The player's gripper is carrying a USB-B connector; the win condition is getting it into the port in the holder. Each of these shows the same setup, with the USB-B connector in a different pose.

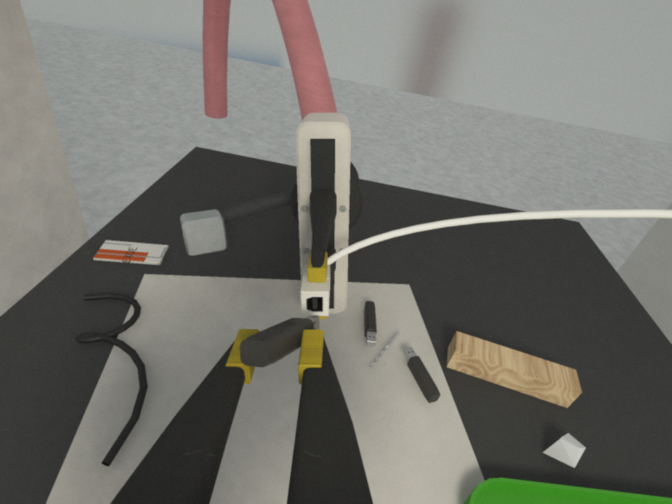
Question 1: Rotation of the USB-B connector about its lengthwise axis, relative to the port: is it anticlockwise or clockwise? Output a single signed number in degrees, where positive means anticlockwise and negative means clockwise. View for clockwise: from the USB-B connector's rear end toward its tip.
7
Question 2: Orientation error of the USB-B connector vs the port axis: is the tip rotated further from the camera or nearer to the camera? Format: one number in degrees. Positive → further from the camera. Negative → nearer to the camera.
22
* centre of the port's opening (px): (314, 304)
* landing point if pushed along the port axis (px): (314, 304)
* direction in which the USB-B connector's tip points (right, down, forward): [0.35, -0.03, 0.93]

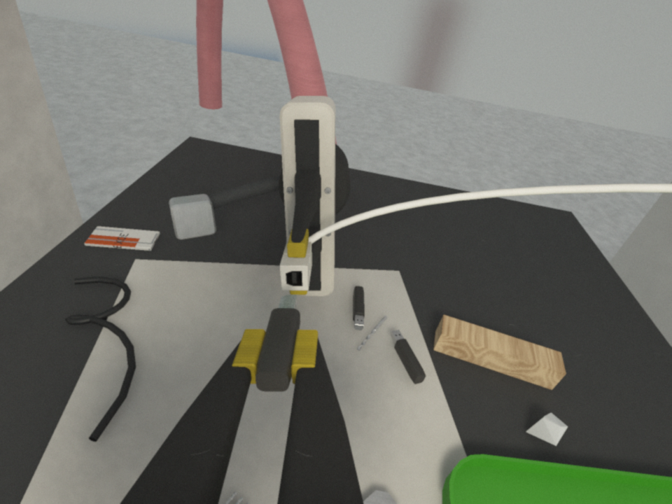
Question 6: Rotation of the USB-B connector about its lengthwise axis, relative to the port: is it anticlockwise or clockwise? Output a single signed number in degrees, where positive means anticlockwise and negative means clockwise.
0
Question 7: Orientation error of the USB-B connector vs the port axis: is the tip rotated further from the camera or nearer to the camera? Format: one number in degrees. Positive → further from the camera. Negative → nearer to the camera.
0
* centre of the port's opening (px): (294, 278)
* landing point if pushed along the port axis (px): (294, 278)
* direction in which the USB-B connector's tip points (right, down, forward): [0.01, -0.45, 0.89]

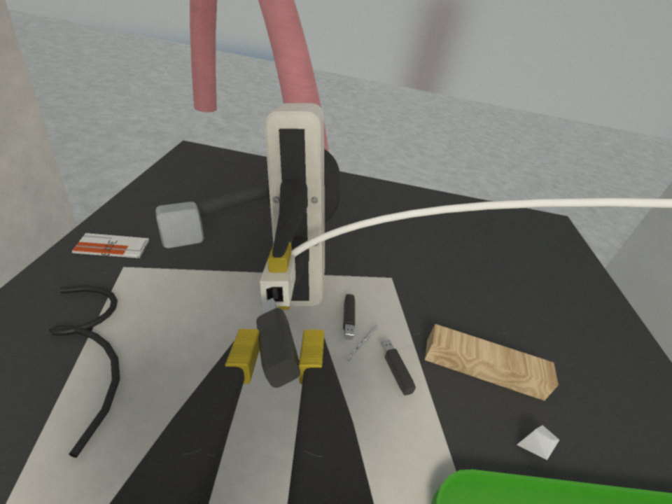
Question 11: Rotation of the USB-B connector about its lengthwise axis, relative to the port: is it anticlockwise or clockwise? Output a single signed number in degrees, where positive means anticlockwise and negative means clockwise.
22
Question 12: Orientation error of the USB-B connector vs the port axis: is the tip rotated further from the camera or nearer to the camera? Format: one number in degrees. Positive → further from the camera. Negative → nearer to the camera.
11
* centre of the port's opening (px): (274, 294)
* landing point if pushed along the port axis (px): (274, 291)
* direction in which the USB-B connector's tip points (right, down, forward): [-0.25, -0.33, 0.91]

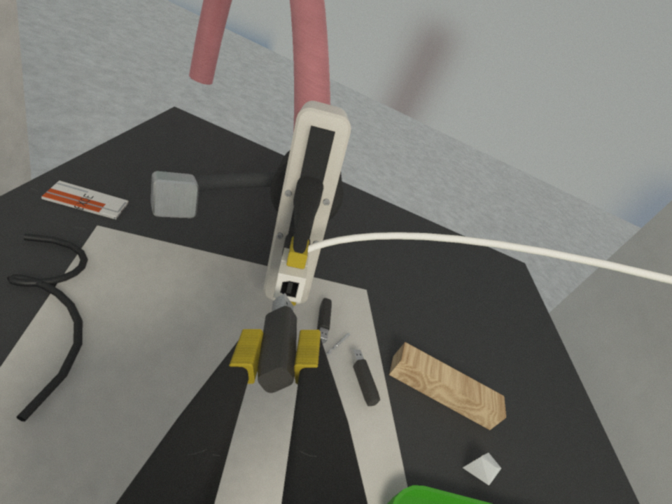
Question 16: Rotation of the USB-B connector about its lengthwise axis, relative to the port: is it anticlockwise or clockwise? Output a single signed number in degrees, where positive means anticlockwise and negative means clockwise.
41
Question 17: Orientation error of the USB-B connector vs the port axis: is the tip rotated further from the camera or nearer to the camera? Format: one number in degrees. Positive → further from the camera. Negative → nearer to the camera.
2
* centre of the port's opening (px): (289, 288)
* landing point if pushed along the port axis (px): (285, 286)
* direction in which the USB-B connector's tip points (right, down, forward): [-0.08, -0.43, 0.90]

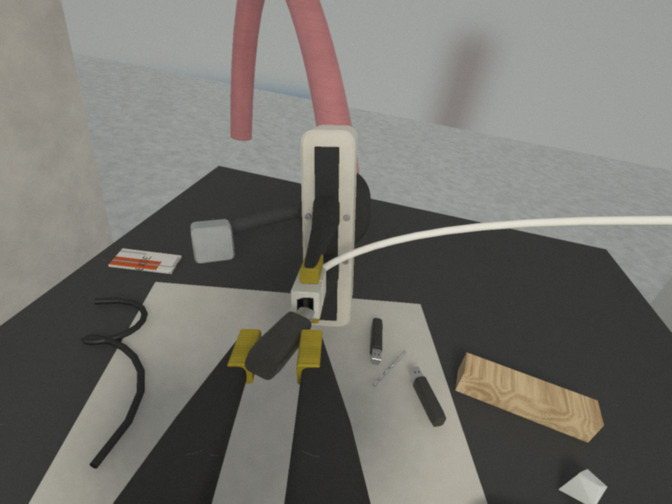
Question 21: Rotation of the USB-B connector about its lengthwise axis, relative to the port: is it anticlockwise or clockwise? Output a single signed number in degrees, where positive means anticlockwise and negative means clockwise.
-19
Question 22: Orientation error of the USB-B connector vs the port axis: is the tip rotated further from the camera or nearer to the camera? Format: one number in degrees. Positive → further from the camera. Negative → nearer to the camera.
8
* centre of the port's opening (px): (305, 305)
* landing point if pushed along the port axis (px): (308, 305)
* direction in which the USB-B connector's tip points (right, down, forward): [0.24, -0.18, 0.95]

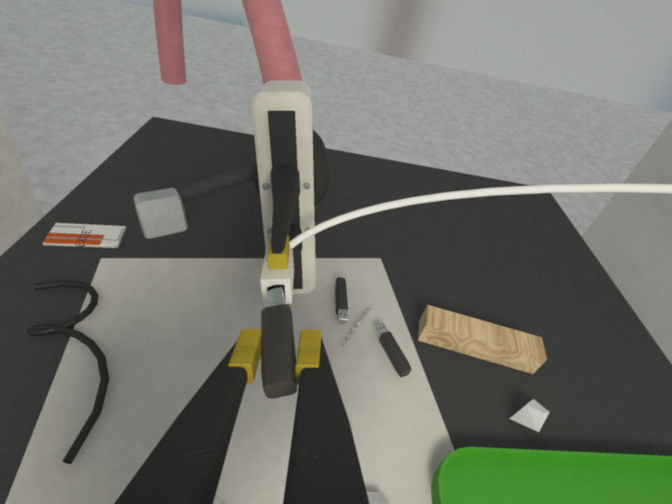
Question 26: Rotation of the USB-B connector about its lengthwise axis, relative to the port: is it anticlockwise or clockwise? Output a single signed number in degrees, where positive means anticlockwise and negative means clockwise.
8
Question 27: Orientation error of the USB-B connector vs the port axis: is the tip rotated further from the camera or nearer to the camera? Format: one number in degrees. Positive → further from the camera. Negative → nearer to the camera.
-5
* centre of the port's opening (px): (276, 292)
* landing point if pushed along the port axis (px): (277, 285)
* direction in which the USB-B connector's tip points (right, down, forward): [-0.16, -0.59, 0.79]

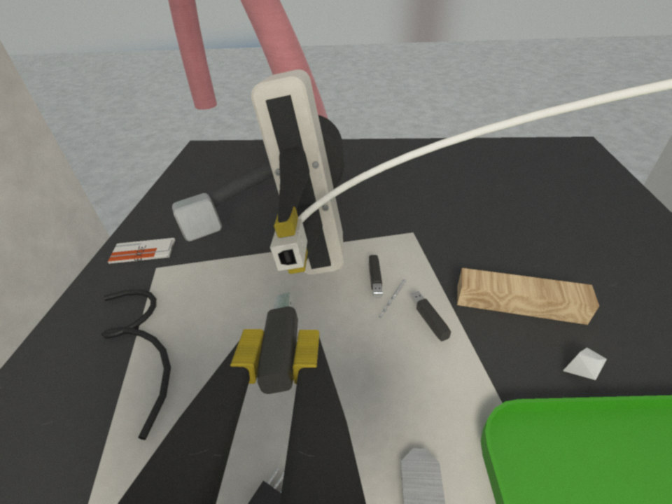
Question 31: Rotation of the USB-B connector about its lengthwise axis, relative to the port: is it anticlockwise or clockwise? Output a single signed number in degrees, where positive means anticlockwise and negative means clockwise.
0
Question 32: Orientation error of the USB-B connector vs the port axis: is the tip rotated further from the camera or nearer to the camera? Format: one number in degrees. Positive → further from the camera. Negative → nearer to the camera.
2
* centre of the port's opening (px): (287, 257)
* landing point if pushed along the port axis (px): (290, 268)
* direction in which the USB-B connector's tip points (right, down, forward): [-0.05, -0.48, 0.88]

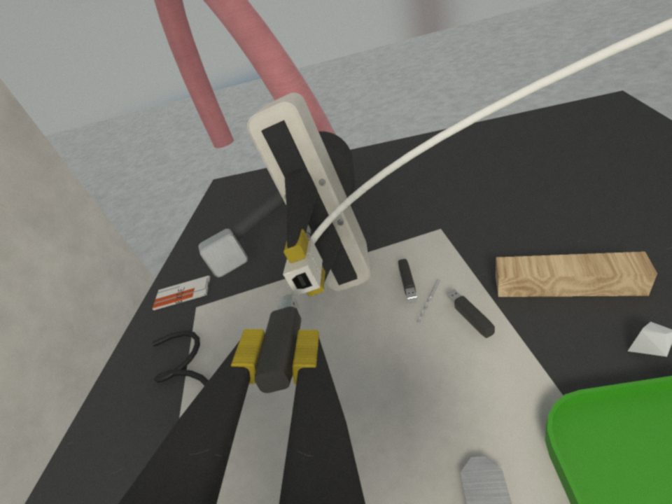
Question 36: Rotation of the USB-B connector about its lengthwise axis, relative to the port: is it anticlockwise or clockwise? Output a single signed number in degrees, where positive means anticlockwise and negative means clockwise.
-4
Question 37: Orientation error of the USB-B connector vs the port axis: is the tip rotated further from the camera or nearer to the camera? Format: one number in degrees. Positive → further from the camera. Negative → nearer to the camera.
2
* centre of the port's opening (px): (301, 281)
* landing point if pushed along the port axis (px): (294, 278)
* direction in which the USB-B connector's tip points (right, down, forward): [0.01, -0.45, 0.89]
